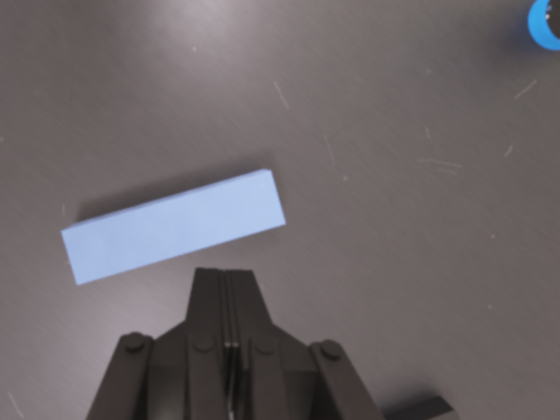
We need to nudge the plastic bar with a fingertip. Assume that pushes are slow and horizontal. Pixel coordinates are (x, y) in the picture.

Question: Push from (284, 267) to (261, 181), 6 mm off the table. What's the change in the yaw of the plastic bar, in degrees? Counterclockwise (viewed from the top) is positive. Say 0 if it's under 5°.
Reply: 23
